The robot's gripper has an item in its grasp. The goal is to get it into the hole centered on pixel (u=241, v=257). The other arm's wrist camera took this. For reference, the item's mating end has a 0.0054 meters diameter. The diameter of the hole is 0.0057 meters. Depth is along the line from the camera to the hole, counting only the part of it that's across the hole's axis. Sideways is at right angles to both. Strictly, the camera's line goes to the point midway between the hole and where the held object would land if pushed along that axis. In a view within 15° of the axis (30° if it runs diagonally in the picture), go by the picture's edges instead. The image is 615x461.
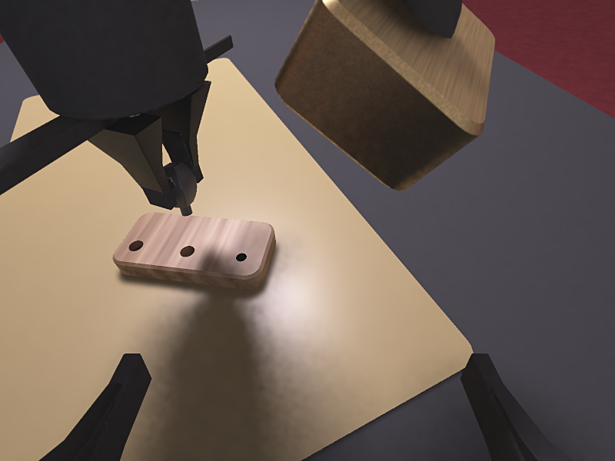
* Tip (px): (187, 213)
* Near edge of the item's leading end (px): (187, 215)
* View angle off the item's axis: 67.1°
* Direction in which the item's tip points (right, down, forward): [0.10, 0.87, 0.48]
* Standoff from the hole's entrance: 25.4 mm
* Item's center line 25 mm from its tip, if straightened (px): (170, 174)
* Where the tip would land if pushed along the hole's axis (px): (200, 246)
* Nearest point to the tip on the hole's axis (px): (231, 224)
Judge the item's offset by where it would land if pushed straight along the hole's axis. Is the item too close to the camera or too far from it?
Too far
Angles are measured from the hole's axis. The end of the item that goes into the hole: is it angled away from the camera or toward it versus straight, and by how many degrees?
Toward the camera, 17.2°
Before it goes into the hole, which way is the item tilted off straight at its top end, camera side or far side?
Far side
